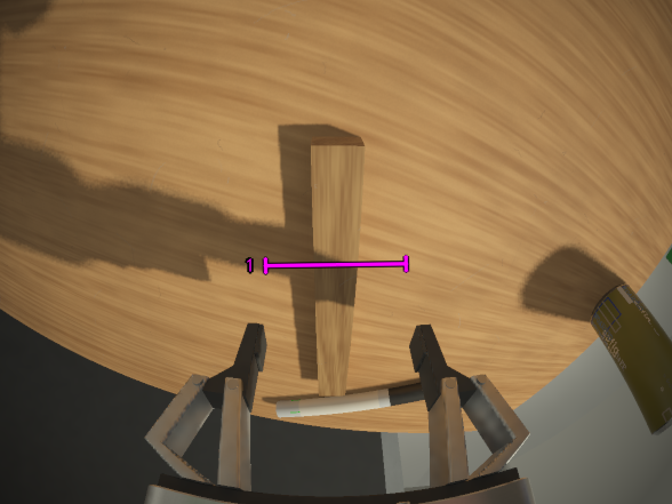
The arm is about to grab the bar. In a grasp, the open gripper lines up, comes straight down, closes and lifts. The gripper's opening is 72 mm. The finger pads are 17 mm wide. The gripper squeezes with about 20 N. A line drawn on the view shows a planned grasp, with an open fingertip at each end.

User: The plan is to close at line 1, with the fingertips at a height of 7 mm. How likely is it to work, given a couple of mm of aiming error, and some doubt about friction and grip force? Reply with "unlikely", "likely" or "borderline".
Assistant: likely
